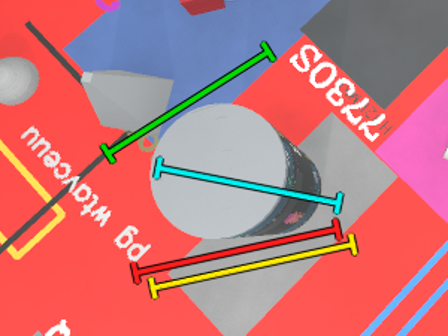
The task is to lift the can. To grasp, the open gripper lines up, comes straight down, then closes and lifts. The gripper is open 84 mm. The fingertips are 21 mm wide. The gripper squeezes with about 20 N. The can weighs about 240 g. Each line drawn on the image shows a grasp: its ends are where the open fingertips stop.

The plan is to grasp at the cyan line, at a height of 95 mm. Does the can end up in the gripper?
Yes.
